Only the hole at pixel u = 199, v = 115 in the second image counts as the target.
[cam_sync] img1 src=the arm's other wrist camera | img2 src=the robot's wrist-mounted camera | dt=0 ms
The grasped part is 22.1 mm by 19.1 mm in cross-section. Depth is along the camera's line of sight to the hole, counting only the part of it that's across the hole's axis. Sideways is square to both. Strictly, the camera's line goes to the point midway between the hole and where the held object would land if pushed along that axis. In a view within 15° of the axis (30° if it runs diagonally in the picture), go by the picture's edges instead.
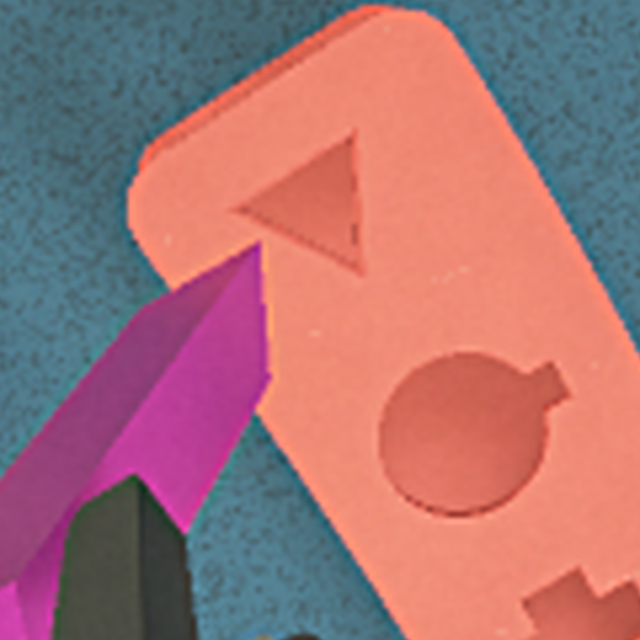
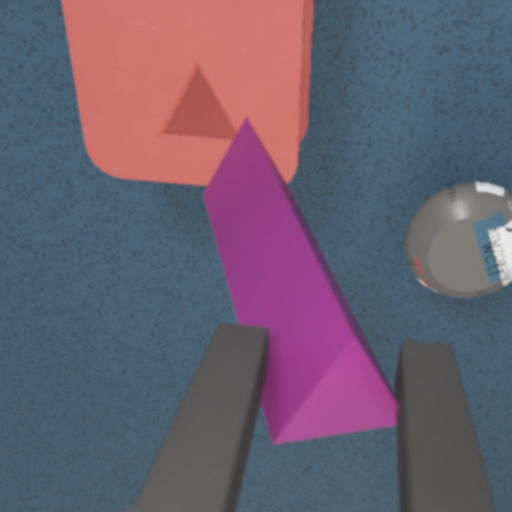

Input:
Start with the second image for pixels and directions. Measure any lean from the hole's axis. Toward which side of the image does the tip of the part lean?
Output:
Left
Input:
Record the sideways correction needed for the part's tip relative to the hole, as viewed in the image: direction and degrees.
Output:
Right, 17°
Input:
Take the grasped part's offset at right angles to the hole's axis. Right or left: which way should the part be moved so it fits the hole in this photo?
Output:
left
